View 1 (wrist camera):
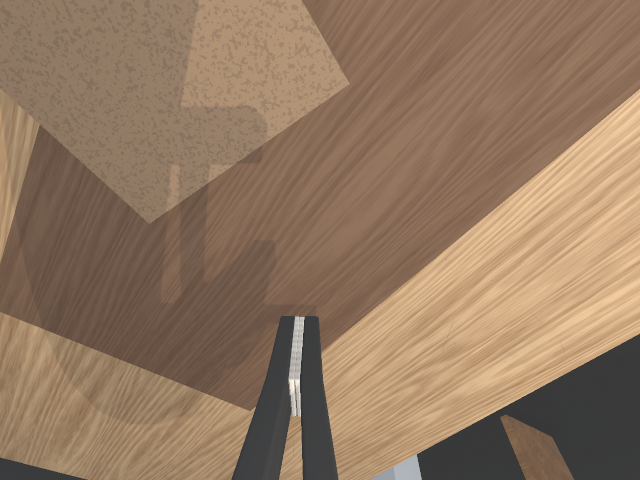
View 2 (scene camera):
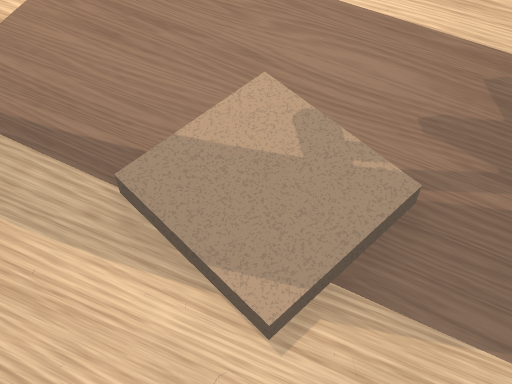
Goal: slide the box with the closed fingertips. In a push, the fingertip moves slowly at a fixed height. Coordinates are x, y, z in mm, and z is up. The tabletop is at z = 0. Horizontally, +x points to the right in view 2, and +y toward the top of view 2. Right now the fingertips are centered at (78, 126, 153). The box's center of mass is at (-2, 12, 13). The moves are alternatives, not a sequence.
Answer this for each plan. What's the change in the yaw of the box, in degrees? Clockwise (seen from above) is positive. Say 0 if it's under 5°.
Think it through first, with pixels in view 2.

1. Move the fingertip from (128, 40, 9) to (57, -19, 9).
Center of mass: (266, 189)
Path: (417, 165) to (340, 223)
Looking along the push, its line passes 61 mm left of the center of mass.
Pushing on the left turns it clockwise.
Answer: 24

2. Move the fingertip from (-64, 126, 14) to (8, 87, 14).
Center of mass: (266, 189)
Path: (199, 89) to (276, 120)
Looking along the push, its line passes 71 mm left of the center of mass.
Pushing on the left turns it clockwise.
Answer: 20
